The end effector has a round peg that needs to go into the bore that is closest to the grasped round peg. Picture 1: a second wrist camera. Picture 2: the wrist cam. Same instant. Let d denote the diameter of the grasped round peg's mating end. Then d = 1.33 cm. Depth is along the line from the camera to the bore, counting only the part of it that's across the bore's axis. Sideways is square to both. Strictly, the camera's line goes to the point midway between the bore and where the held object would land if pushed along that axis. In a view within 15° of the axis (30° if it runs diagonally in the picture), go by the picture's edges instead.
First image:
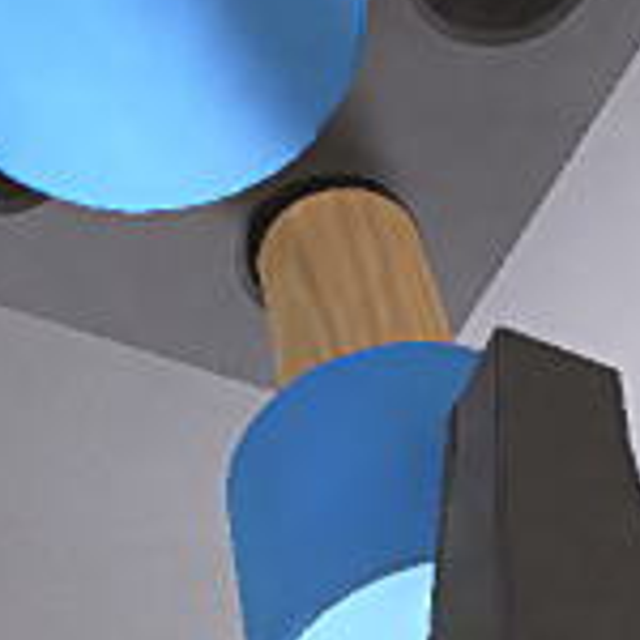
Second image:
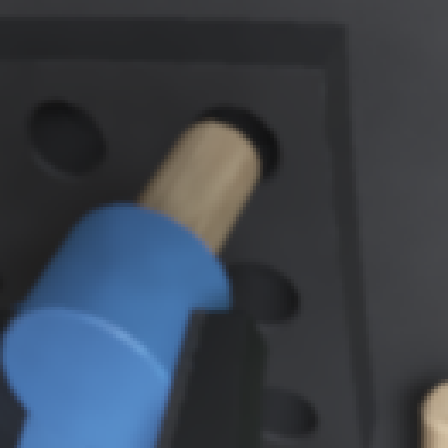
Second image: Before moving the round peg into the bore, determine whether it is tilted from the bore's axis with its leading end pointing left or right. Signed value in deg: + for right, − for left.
2

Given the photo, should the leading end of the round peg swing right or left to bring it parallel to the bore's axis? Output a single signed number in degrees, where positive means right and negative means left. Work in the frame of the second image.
-2

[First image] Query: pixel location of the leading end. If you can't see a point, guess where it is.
(338, 251)

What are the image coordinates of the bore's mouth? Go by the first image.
(329, 254)

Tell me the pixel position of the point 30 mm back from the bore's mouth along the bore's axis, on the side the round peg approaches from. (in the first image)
(373, 492)

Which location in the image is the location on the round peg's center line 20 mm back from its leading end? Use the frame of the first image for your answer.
(377, 400)

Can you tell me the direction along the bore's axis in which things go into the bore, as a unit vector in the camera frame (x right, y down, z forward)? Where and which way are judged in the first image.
[-0.18, -0.60, 0.78]

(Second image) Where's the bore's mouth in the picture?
(233, 150)

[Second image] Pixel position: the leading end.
(220, 157)

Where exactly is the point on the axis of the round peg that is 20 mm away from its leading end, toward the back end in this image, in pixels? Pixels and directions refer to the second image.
(171, 238)

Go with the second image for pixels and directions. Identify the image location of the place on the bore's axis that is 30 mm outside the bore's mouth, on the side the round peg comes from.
(165, 281)

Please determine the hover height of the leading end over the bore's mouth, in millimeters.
2

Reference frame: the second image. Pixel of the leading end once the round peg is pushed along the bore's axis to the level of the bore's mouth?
(224, 150)

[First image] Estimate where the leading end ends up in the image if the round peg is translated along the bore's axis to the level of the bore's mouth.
(336, 239)

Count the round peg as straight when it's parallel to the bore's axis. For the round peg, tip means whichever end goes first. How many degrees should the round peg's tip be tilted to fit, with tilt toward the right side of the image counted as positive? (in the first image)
2°

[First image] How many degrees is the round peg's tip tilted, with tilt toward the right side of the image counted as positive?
-2°
